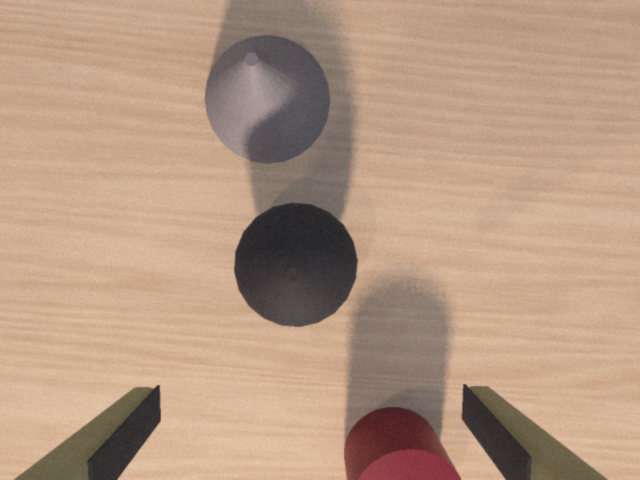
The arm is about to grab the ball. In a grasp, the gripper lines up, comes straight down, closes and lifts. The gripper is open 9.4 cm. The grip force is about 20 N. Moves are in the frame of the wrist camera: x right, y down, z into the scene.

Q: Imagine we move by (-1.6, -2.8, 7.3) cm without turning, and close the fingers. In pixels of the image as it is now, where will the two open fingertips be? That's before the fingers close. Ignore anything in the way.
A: (197, 282) and (374, 282)

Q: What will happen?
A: It's held firmly, and lifts cleanly.

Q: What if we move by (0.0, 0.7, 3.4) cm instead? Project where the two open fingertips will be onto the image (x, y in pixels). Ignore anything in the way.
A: (201, 377) and (426, 377)

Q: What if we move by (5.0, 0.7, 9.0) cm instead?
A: (322, 338) and (481, 338)

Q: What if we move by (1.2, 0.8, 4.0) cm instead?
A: (233, 375) and (450, 374)

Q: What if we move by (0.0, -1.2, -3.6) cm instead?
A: (75, 429) and (536, 426)

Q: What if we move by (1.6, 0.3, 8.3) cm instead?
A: (261, 335) and (428, 335)

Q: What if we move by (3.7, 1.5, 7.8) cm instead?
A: (296, 360) and (467, 360)

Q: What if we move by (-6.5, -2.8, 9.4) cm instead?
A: (127, 277) and (285, 277)

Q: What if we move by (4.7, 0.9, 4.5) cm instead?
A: (314, 373) and (522, 372)
